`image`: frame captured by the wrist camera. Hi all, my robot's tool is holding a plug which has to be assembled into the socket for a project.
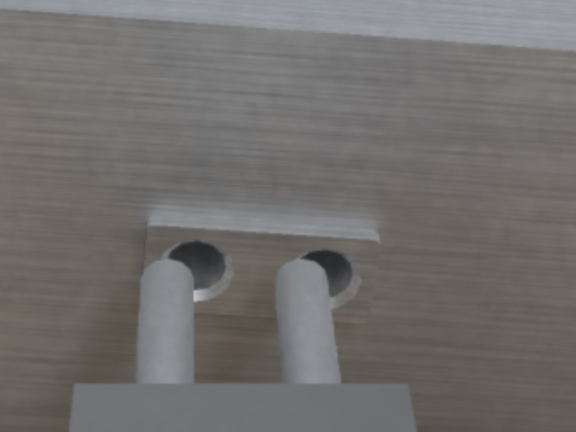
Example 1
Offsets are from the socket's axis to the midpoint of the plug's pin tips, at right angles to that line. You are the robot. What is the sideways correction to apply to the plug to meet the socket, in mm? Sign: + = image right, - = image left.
+2.3 mm
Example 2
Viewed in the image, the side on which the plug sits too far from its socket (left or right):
Left
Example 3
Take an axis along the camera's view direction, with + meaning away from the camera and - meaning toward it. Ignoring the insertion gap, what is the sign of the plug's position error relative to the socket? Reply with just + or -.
-
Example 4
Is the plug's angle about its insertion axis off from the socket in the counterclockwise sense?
Yes.
